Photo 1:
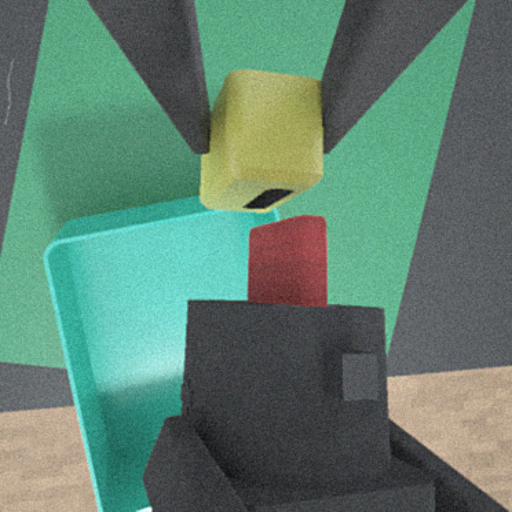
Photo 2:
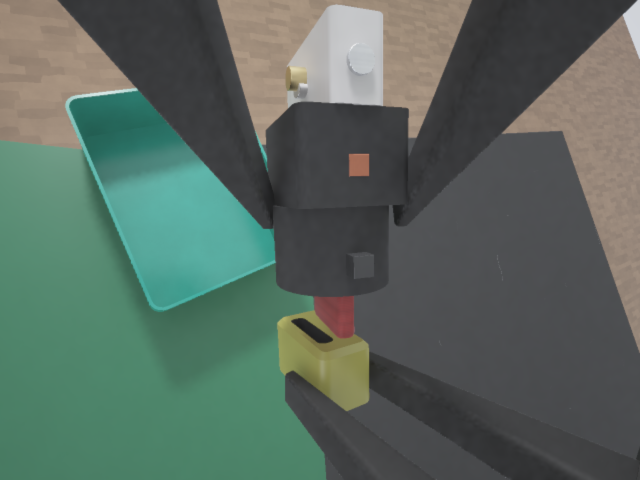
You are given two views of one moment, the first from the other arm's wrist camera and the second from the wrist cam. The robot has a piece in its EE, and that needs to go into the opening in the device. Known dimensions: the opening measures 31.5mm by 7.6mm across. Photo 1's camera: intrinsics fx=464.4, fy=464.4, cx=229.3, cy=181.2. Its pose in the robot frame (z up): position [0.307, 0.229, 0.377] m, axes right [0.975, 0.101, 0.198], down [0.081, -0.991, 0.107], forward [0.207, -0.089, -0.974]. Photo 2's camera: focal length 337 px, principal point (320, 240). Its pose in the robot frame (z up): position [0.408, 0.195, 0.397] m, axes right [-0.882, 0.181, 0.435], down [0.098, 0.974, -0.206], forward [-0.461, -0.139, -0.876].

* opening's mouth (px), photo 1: (265, 200)
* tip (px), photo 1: (283, 223)
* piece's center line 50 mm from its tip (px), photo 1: (281, 455)
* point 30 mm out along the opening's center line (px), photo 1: (264, 310)
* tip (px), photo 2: (332, 323)
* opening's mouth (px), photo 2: (310, 329)
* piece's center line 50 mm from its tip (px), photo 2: (330, 199)
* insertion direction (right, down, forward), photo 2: [0.03, 0.99, 0.15]
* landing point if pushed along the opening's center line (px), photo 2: (333, 345)
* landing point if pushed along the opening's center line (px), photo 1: (284, 186)

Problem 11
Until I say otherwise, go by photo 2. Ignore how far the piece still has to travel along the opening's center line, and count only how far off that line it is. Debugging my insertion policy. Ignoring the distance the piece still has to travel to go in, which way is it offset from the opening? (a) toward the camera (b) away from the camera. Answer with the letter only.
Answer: a

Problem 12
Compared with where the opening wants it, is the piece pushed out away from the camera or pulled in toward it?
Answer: Pulled in

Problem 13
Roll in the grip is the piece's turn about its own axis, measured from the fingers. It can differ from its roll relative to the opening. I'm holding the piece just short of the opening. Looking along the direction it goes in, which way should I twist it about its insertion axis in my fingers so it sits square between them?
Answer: Clockwise

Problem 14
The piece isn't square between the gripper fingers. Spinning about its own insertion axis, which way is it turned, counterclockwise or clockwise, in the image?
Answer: counterclockwise

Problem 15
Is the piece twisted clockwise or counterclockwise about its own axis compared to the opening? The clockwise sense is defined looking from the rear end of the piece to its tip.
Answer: clockwise

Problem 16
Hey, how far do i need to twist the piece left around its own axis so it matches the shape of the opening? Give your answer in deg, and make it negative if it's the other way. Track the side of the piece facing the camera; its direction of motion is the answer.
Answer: -9.7

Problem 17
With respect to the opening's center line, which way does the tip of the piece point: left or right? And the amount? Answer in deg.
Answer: left, 0.3 deg
